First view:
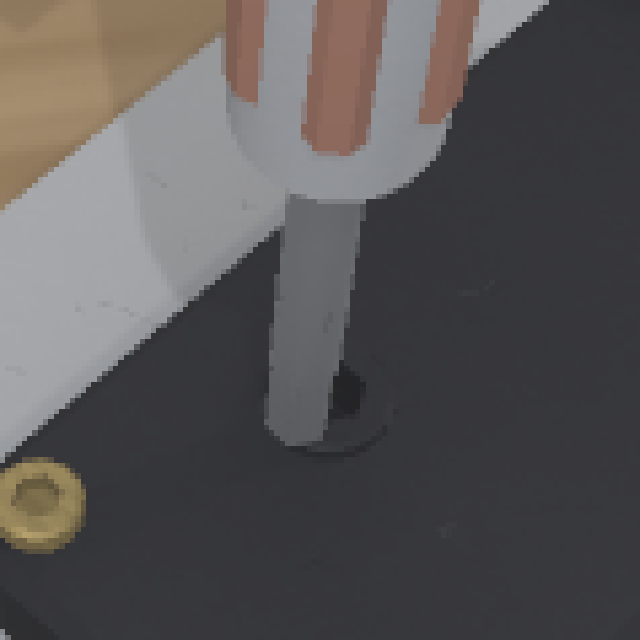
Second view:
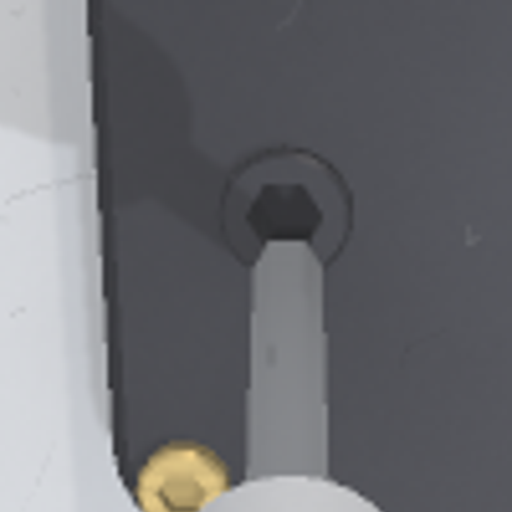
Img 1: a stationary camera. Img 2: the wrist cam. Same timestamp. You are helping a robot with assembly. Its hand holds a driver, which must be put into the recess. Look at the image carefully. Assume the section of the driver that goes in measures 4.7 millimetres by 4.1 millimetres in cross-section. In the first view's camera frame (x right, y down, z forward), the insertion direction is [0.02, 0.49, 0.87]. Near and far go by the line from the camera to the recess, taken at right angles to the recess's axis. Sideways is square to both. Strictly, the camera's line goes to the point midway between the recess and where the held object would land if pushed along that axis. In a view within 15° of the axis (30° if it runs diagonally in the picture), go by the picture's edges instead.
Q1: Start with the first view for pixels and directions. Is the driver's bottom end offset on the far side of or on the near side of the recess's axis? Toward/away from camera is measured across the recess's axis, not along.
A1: Near side

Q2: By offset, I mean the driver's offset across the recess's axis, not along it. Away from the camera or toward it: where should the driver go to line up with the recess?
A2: Away from it

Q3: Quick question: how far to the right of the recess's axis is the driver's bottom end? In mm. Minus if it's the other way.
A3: -2

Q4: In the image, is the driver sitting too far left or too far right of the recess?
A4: Left

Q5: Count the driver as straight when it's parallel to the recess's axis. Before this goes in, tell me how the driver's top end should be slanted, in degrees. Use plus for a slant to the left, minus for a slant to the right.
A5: +2°

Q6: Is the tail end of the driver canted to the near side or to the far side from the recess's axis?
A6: Near side

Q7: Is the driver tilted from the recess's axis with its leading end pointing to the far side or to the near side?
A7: Far side
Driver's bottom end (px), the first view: (296, 418)
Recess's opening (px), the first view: (328, 391)
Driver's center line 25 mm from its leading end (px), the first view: (317, 258)
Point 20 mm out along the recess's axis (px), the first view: (340, 226)
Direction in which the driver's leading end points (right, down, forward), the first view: [0.00, 0.36, 0.93]
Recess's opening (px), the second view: (284, 217)
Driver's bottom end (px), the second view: (287, 265)
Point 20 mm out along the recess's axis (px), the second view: (245, 306)
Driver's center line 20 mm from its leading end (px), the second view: (287, 385)
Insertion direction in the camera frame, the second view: [0.00, -0.28, 0.96]
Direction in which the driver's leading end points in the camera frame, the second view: [-0.12, -0.36, 0.93]
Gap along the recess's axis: 0 mm
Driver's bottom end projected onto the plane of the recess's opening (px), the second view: (288, 264)
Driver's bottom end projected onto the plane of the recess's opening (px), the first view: (296, 421)

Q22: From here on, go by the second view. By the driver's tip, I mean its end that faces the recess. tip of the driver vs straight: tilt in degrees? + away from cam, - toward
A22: -2°

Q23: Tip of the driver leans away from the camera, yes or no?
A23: No
